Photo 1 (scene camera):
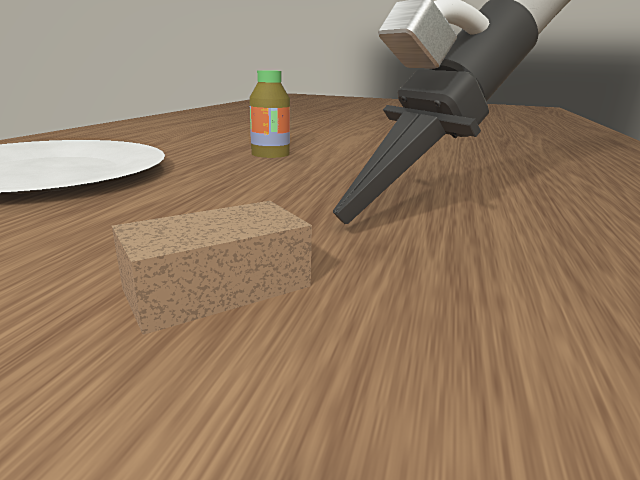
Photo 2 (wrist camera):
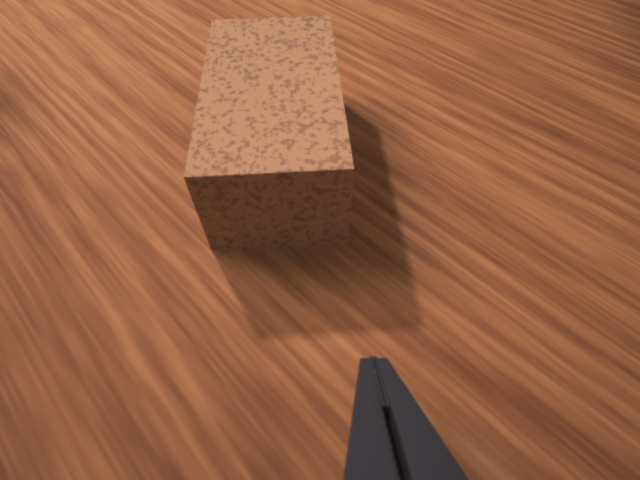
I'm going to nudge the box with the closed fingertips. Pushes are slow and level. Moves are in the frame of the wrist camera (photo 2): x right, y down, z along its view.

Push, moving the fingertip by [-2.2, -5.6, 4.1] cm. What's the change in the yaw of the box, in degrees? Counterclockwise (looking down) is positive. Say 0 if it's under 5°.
0
